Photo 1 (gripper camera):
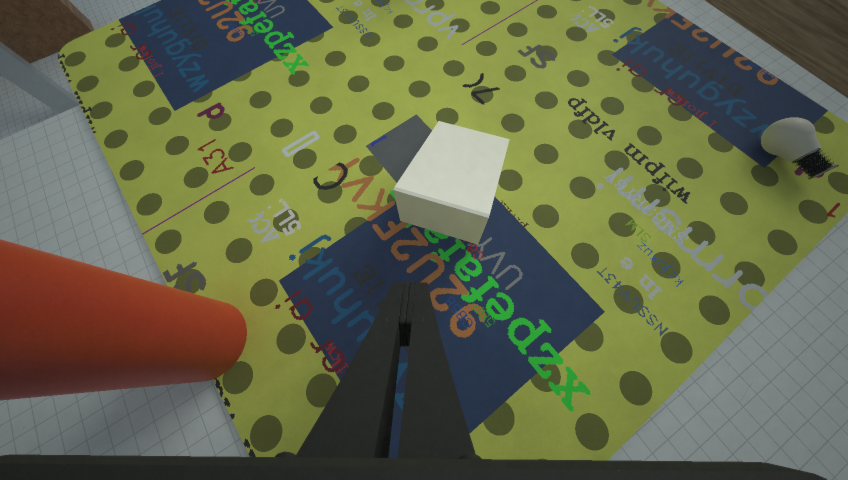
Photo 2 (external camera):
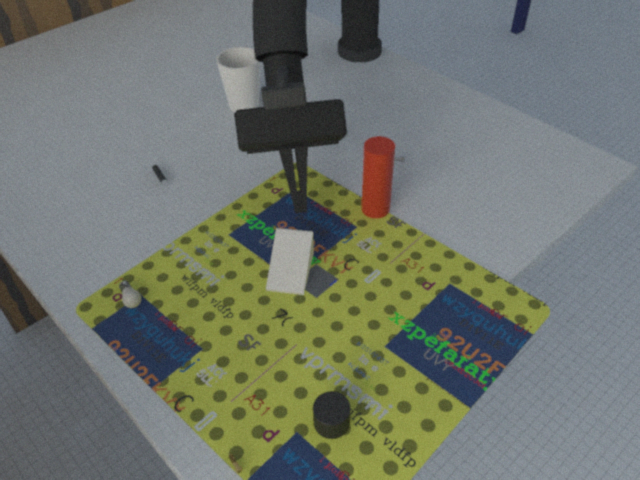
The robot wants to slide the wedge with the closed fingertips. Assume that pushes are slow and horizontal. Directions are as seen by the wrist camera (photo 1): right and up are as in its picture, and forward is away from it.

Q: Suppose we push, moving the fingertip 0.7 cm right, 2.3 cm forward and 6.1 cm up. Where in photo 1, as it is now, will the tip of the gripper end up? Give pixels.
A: [425, 174]

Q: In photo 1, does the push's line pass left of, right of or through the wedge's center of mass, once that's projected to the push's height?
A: Left of it

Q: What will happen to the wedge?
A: It slides, and turns clockwise by about 10° (seen from above).

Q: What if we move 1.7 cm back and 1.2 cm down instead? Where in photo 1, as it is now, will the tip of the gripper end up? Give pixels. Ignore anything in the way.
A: [408, 325]

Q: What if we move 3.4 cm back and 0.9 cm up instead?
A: [406, 283]
